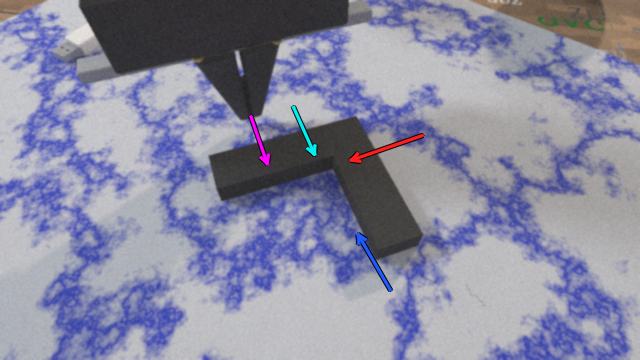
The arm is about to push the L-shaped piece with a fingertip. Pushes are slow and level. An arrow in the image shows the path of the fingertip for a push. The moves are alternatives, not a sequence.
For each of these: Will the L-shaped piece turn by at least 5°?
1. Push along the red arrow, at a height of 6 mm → No.
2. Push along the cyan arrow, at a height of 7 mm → No.
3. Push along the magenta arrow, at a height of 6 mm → Yes.
